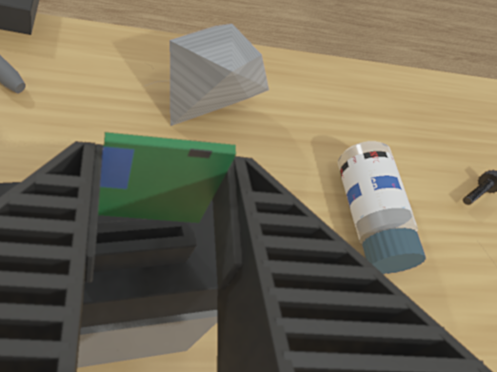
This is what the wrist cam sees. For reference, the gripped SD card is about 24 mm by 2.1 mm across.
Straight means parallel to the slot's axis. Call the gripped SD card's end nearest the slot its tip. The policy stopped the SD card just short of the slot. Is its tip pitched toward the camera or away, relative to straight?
Its tip is pitched away from the camera.
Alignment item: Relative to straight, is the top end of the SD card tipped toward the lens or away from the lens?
The top end is tipped 5° toward the lens.
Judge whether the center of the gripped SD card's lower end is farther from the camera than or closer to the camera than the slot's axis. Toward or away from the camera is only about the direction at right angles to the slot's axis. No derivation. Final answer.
farther
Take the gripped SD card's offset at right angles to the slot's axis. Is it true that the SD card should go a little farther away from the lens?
No
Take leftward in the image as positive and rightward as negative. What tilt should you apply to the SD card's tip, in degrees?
2°
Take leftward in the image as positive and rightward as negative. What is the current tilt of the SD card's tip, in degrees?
-2°
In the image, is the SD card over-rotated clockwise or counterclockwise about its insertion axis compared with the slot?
clockwise
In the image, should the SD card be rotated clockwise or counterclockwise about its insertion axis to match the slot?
counterclockwise
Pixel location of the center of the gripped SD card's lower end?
(149, 215)
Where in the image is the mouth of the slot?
(135, 235)
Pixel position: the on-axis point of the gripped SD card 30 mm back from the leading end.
(169, 148)
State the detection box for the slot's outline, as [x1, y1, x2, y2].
[85, 226, 184, 244]
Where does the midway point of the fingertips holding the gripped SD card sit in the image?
(161, 167)
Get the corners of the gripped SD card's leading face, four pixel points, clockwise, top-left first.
(98, 207), (198, 215), (198, 223), (97, 215)
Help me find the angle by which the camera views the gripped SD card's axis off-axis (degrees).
25 deg
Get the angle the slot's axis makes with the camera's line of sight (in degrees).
28 deg
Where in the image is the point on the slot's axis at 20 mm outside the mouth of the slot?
(151, 194)
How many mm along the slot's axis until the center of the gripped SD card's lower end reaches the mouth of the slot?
8.7 mm
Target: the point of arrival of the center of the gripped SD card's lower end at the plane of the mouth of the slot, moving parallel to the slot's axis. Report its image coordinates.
(142, 231)
